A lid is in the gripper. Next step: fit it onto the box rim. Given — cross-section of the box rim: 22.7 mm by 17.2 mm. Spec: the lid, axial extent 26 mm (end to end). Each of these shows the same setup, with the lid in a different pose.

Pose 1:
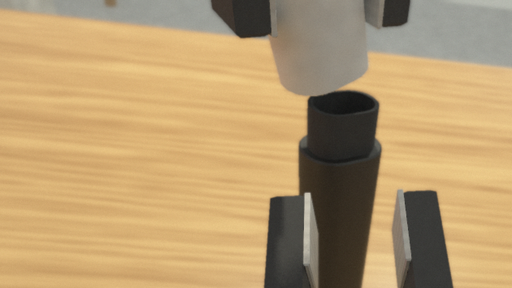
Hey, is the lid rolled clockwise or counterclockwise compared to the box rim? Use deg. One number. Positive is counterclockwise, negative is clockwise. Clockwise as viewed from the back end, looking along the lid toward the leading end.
9.8

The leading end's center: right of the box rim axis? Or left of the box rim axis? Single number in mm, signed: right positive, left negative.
-6

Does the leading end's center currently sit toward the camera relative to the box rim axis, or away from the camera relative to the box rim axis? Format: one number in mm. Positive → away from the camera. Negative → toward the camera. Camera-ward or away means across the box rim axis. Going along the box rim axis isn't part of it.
1

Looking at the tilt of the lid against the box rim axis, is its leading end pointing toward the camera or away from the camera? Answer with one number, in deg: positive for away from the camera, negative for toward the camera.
7.9

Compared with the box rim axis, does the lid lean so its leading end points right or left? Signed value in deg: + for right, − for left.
10.8

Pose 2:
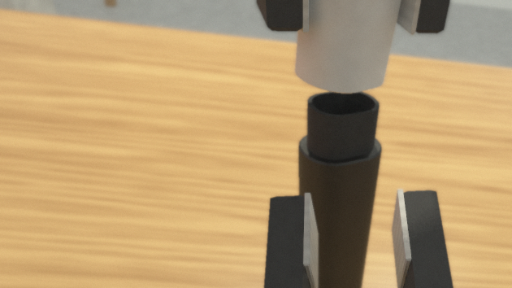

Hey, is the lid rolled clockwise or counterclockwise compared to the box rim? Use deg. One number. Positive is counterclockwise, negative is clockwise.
17.3

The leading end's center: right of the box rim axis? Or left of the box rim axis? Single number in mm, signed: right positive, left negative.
-2

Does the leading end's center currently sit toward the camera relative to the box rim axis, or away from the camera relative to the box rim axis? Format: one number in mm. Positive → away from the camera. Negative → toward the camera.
-2

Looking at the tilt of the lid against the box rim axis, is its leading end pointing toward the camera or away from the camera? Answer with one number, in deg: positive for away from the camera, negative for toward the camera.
-2.3

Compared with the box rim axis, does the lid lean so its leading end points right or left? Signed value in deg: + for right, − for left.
-4.6

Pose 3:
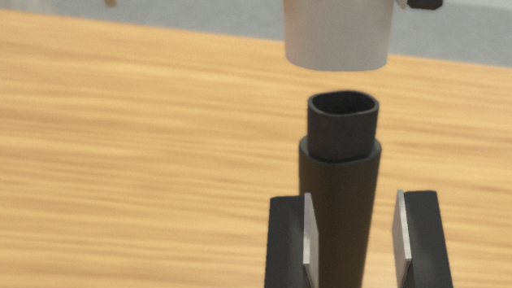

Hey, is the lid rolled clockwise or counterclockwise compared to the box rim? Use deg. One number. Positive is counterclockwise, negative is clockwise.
-10.6

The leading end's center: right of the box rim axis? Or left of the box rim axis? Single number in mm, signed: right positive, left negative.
-3

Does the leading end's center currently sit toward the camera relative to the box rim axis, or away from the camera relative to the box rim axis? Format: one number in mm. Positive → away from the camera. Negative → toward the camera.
-9

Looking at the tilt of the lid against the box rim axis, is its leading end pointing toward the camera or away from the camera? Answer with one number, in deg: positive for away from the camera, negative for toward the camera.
-2.9

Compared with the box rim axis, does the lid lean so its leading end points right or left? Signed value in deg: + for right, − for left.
0.8

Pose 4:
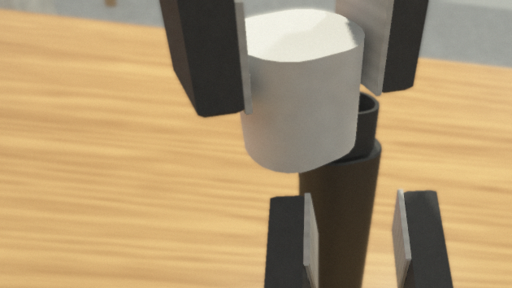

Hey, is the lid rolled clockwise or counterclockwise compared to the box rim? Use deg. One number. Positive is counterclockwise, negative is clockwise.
10.2

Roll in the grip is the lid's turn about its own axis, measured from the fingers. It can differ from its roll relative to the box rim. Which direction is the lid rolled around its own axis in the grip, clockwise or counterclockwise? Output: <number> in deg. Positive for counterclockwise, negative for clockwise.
10.4

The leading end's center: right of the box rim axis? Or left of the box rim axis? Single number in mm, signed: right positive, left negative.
-11

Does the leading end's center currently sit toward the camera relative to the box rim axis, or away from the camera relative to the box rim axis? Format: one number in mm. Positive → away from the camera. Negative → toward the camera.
-30

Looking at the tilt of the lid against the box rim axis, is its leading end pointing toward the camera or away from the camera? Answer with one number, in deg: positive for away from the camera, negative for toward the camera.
6.6

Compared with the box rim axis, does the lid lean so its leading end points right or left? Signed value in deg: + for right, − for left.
0.8

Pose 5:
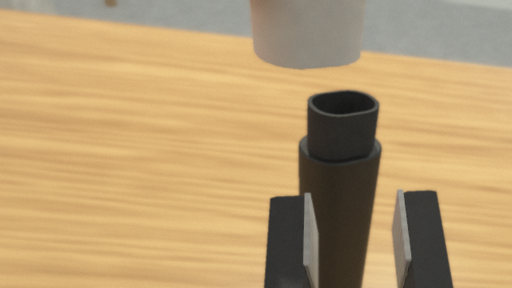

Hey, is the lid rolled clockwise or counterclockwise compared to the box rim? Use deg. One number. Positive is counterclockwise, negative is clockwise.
0.0

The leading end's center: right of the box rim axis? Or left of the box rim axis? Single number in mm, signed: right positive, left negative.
-11

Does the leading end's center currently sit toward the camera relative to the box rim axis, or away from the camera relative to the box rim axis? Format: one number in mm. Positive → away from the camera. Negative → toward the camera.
-12

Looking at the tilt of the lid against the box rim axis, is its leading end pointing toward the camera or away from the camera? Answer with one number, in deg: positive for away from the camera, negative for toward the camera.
0.0

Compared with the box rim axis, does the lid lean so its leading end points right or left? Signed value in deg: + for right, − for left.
0.1

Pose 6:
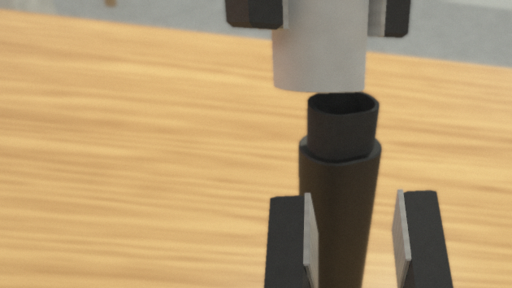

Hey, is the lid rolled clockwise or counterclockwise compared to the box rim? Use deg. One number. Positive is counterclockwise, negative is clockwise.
4.6

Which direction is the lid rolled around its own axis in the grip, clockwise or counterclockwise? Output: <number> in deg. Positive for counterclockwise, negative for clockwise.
4.6

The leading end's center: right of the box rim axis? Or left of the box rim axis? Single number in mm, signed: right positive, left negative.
-7

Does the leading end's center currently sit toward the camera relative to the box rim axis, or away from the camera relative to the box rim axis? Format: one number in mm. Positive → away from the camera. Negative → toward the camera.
-2

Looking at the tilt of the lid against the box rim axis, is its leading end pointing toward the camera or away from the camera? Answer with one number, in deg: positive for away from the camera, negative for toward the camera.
-16.6

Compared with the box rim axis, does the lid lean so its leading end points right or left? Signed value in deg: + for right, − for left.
1.9

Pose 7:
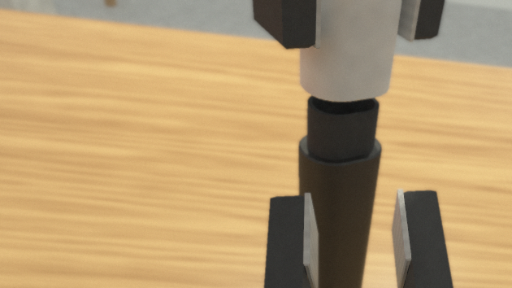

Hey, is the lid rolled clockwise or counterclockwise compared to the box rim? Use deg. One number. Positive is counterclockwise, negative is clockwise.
0.0

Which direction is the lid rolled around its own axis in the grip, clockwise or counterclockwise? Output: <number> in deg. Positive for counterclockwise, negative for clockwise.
0.0

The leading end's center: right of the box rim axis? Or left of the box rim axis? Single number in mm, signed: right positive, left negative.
0

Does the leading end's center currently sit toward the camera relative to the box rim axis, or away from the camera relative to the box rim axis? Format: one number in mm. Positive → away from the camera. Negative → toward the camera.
0

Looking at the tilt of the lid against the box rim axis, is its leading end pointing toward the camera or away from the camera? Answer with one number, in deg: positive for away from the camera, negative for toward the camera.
0.0

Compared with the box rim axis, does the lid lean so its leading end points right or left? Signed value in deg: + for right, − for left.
0.0

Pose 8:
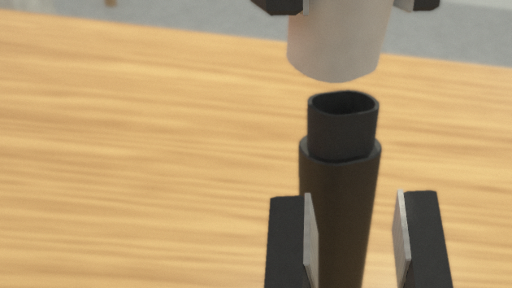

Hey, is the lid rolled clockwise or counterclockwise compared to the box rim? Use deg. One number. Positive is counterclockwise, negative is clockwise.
18.5

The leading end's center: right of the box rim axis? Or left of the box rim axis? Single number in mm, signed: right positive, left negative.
-4

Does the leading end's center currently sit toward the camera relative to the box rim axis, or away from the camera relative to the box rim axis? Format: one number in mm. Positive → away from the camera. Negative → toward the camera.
-2

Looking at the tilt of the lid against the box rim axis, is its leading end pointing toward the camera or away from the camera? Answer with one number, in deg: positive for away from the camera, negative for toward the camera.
9.0

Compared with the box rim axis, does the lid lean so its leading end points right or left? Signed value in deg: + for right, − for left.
-6.0
